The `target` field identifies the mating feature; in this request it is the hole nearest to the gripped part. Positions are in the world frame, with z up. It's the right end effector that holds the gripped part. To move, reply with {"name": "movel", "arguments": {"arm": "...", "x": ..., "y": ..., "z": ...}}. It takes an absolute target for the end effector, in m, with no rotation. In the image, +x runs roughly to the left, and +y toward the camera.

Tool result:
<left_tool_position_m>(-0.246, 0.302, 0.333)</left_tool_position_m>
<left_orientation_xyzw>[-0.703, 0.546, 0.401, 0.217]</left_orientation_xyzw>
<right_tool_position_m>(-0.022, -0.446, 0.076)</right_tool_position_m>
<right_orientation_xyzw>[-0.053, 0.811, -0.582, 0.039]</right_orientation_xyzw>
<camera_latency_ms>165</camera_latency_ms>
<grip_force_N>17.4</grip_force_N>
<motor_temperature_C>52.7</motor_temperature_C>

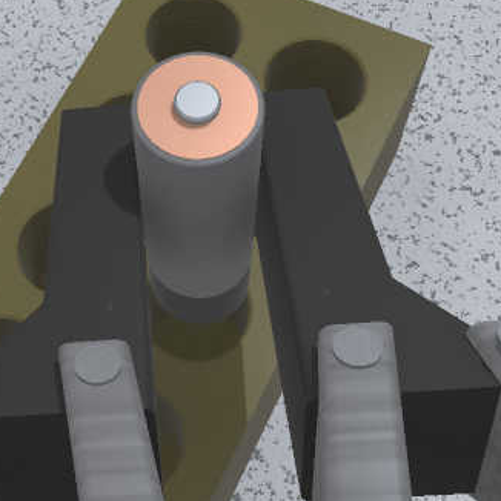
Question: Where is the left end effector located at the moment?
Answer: (-0.246, 0.302, 0.333)
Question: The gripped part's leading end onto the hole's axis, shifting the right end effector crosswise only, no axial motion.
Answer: {"name": "movel", "arguments": {"arm": "right", "x": -0.021, "y": -0.445, "z": 0.076}}
